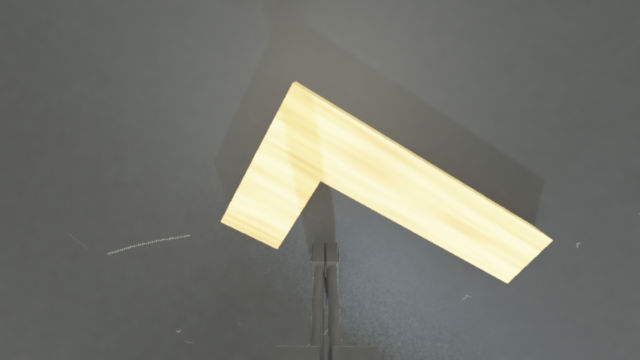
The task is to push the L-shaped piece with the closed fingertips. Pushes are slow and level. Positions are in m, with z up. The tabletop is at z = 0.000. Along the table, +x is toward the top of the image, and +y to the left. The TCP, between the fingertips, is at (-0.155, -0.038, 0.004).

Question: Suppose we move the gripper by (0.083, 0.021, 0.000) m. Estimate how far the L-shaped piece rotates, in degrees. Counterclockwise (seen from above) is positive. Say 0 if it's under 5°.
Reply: -38
